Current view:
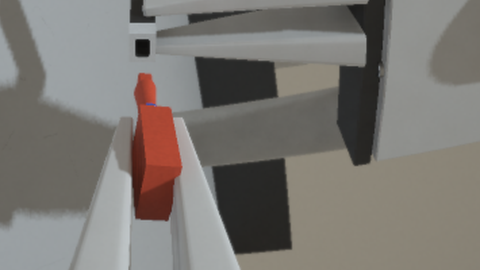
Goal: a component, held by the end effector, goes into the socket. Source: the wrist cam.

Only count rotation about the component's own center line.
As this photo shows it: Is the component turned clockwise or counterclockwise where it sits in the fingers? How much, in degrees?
Clockwise, 8.4°
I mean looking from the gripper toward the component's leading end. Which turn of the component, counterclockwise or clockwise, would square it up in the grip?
Counterclockwise
